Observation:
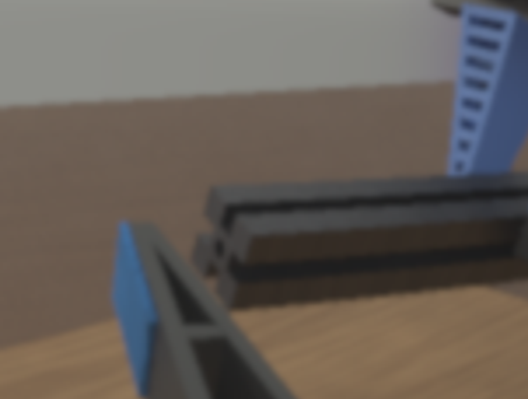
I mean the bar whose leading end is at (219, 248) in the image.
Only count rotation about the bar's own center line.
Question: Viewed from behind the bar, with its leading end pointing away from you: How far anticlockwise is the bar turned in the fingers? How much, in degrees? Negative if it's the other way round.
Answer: 17
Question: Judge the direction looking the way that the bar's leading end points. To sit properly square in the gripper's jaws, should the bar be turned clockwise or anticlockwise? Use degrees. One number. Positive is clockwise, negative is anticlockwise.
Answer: 17
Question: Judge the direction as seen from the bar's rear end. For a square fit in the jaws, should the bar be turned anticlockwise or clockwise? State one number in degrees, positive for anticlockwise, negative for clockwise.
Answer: -17
